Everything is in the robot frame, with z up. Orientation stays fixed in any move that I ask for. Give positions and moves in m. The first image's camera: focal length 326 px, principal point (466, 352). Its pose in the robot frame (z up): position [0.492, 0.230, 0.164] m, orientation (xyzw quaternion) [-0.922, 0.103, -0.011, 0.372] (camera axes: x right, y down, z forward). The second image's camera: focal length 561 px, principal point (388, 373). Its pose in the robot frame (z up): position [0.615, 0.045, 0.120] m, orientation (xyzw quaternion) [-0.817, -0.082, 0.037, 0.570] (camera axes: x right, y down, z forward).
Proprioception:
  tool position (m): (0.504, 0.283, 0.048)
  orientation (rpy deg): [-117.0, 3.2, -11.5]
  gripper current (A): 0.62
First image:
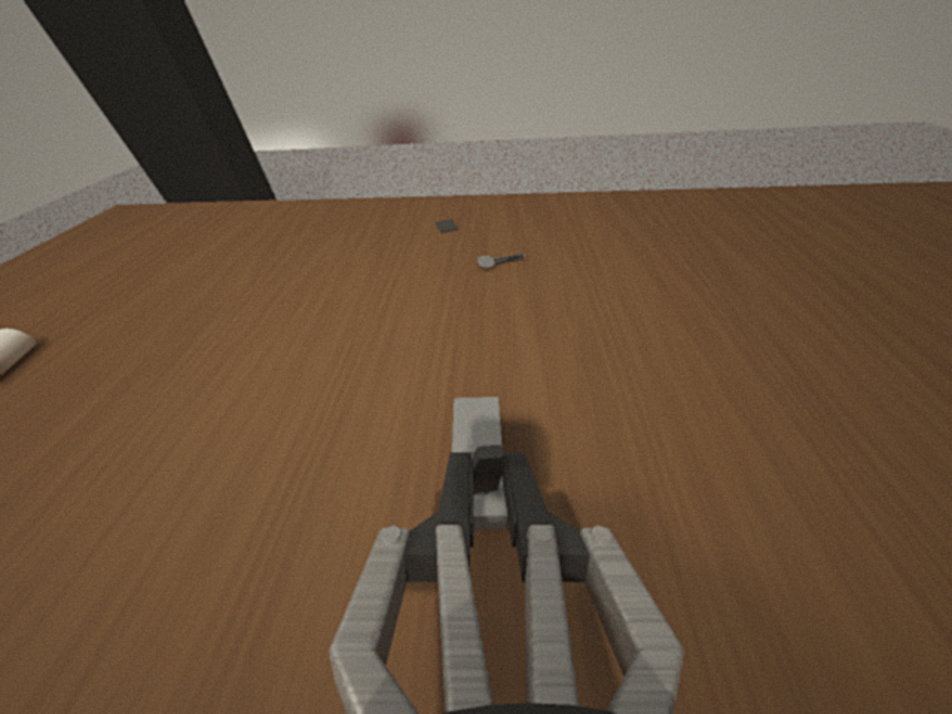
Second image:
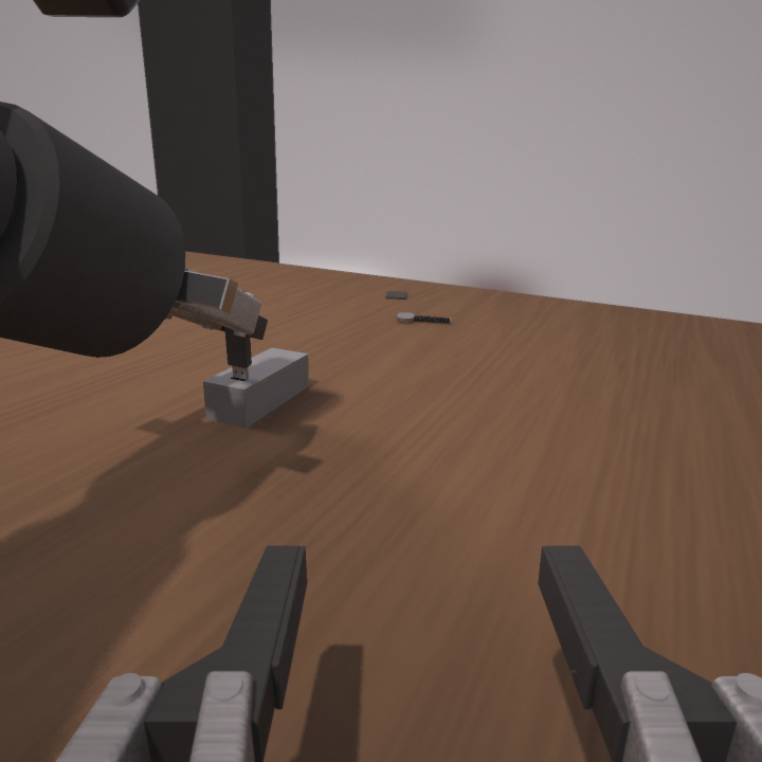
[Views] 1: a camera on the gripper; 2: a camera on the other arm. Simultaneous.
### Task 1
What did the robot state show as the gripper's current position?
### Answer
(0.504, 0.283, 0.048)
